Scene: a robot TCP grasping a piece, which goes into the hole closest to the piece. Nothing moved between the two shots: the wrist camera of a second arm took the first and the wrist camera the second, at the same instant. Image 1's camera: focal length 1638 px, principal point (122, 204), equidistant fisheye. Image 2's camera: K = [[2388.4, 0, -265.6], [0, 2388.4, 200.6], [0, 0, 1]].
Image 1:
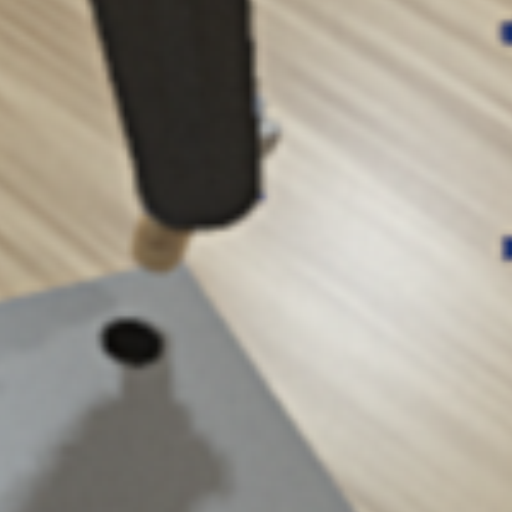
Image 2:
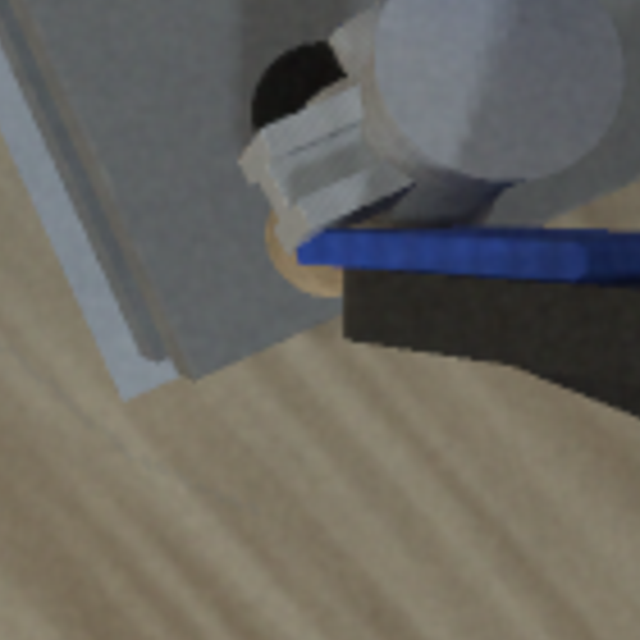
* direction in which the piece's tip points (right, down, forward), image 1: [-0.17, 0.52, 0.84]
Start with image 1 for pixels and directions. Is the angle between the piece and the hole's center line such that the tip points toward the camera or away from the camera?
away
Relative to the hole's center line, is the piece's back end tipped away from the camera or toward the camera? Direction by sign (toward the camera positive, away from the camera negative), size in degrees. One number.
15
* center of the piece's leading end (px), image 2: (325, 238)
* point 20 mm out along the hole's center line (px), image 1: (159, 238)
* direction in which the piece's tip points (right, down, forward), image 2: [0.00, 0.26, 0.97]
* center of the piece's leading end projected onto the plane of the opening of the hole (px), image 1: (143, 300)
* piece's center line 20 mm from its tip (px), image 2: (411, 150)
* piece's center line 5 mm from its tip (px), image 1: (163, 232)
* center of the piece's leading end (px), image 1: (156, 250)
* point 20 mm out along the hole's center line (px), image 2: (402, 103)
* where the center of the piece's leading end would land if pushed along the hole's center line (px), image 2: (289, 234)
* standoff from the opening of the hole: 9.9 mm
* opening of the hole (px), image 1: (131, 342)
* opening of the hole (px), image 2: (320, 111)
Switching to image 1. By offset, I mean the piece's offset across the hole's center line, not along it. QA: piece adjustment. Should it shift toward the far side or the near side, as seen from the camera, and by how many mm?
Near side, 8.5 mm
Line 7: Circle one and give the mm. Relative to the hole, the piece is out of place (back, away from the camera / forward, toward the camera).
Back, away from the camera, 8.5 mm
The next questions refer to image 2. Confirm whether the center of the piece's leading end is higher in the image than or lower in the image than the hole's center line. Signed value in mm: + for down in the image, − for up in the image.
8.2
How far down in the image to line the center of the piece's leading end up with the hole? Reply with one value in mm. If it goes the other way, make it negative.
-8.2
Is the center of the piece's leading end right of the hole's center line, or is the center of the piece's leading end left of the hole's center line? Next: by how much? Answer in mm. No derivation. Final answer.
2.1 mm left
